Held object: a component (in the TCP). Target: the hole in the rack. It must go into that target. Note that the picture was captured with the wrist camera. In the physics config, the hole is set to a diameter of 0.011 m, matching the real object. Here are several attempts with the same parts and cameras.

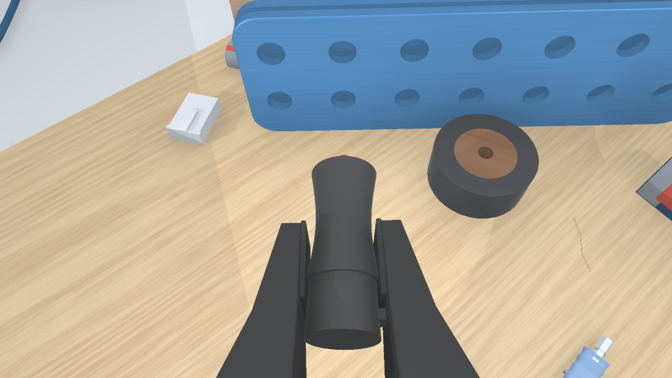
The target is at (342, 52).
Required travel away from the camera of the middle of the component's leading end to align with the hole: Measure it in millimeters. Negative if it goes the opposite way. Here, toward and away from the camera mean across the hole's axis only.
3
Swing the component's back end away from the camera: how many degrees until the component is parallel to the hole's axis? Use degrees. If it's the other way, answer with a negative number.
1.5
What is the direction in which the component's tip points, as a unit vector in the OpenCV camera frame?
[0.02, -0.83, 0.55]
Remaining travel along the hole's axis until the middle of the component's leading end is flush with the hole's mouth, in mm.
53 mm

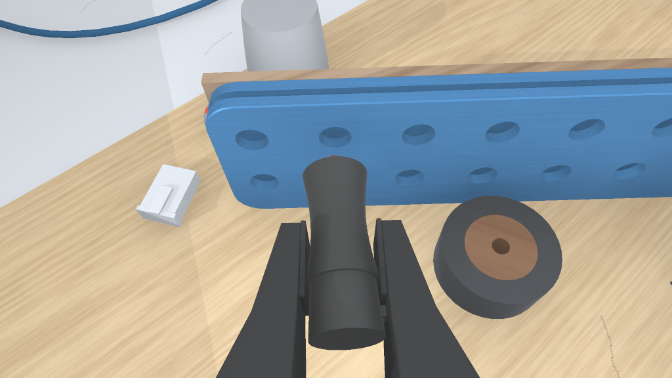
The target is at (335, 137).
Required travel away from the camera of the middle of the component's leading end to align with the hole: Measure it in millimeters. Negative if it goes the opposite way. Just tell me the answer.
2
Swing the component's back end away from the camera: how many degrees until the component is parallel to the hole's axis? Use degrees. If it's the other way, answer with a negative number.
2.4
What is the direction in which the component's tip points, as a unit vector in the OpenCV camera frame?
[-0.06, -0.83, 0.56]
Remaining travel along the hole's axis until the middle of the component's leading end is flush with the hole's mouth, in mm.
10 mm

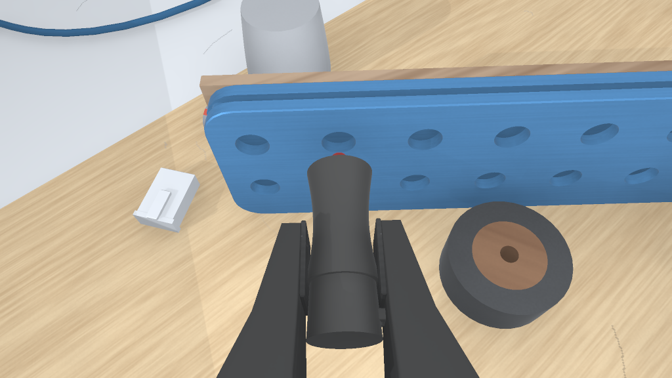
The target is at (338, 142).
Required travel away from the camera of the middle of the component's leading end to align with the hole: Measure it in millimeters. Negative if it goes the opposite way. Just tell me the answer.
0
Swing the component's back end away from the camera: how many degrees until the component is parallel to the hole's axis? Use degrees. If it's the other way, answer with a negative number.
0.0
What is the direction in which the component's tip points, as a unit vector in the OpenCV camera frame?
[-0.02, -0.86, 0.52]
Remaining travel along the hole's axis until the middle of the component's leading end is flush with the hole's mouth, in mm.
5 mm

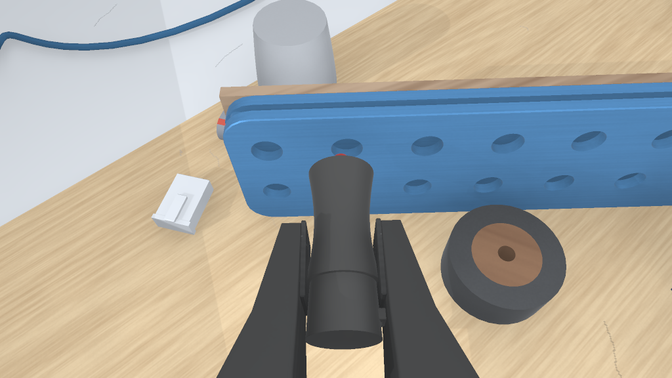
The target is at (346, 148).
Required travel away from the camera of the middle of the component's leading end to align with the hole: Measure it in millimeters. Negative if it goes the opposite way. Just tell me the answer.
9
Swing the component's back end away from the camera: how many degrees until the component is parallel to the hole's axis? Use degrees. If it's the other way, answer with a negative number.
-0.2
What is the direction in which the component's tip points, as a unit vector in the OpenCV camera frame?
[-0.01, -0.84, 0.54]
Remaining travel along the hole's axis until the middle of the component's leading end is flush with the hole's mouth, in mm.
10 mm

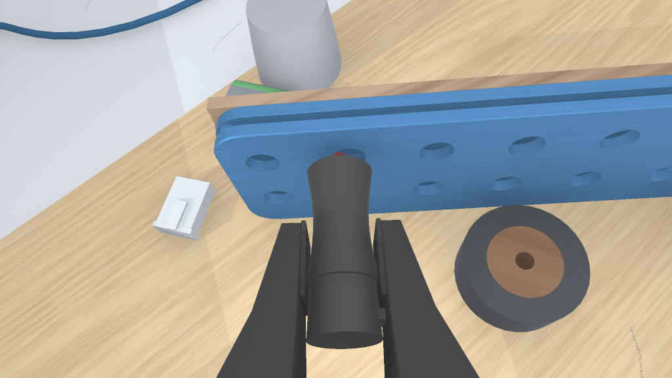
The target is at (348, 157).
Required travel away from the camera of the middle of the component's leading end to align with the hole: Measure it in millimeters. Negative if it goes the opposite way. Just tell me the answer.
2
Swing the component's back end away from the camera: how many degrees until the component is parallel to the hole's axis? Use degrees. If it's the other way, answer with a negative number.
4.8
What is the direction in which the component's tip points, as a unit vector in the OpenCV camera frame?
[-0.02, -0.86, 0.52]
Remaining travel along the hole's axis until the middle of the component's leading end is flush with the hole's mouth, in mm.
0 mm

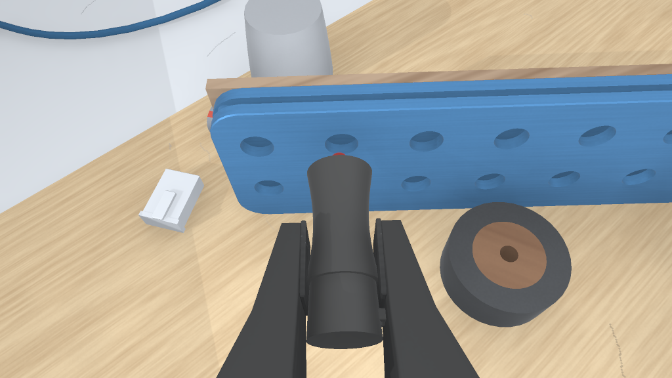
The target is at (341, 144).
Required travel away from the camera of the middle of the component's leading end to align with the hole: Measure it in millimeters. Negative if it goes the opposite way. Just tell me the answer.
3
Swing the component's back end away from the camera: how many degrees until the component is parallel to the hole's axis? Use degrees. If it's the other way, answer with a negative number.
0.0
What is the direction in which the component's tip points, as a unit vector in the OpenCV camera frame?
[-0.02, -0.85, 0.52]
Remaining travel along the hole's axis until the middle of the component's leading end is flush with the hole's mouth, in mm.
7 mm

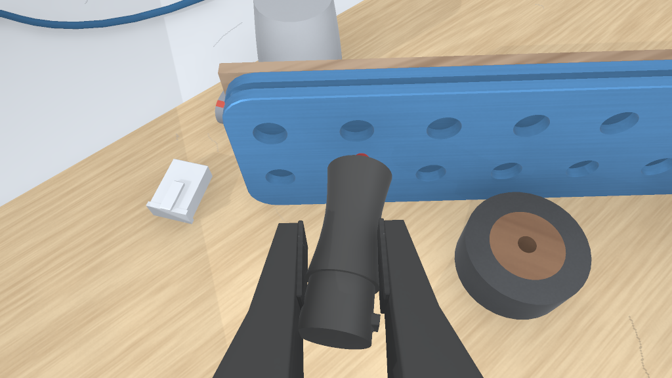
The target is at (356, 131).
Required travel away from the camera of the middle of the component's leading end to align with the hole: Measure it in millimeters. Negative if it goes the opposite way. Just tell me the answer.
-3
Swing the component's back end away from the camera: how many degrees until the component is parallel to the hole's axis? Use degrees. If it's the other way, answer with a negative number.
0.9
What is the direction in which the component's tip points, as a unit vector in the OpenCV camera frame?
[0.16, -0.84, 0.51]
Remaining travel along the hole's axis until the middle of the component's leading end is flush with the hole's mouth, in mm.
8 mm

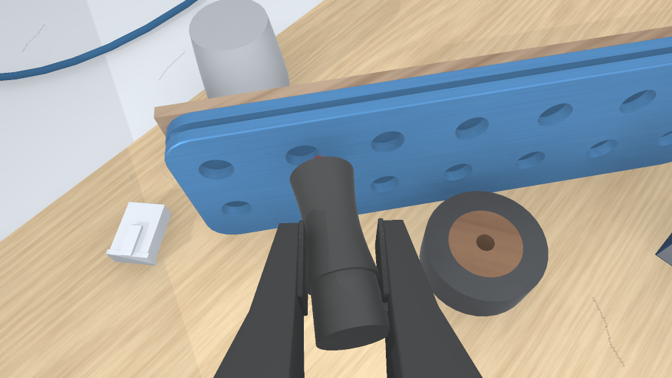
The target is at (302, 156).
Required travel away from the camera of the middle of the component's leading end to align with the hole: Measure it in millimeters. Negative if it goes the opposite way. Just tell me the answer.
0
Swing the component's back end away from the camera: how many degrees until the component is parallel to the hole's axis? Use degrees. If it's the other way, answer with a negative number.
2.1
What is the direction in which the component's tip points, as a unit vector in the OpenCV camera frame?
[-0.18, -0.82, 0.54]
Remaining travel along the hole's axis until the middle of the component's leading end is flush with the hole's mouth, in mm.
3 mm
